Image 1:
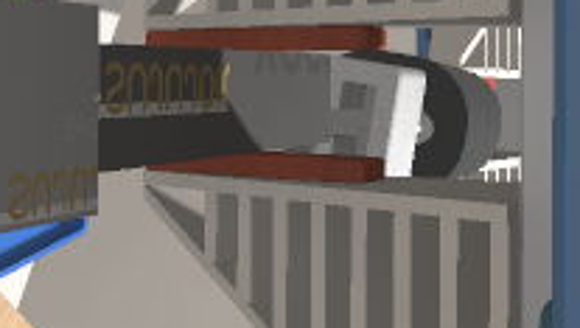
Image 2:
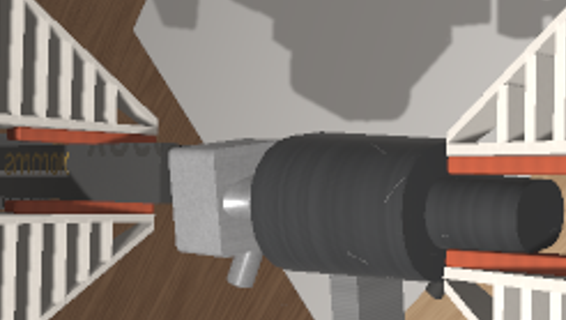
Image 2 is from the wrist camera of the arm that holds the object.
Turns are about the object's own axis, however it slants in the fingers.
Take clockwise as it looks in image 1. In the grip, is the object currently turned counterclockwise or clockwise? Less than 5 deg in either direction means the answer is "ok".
clockwise
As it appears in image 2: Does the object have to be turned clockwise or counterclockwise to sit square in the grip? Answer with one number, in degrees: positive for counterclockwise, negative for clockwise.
-9
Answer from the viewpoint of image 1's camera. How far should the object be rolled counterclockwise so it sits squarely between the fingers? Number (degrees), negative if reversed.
9
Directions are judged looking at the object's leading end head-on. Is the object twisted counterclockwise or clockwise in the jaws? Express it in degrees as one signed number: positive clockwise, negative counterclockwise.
9
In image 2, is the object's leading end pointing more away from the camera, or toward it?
away
